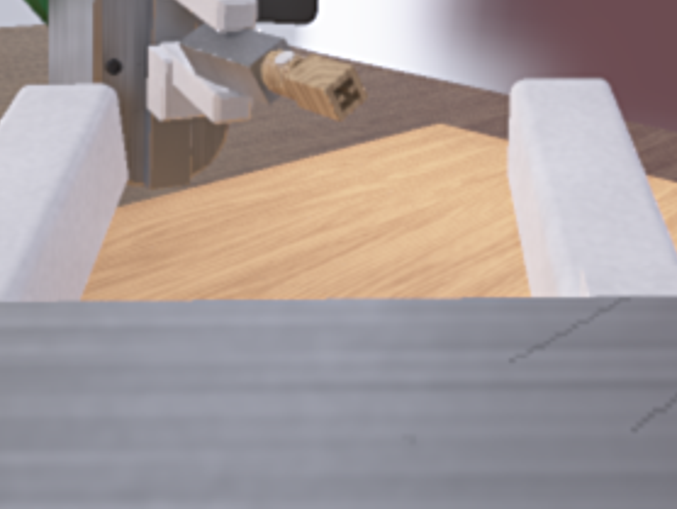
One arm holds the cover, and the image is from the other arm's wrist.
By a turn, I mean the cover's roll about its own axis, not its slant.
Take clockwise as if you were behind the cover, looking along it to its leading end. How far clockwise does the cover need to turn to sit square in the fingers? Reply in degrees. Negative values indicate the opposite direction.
-29
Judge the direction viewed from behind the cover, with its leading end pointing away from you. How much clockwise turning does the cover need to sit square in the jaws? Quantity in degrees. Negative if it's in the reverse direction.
-29
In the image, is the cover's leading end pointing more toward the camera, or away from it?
Toward
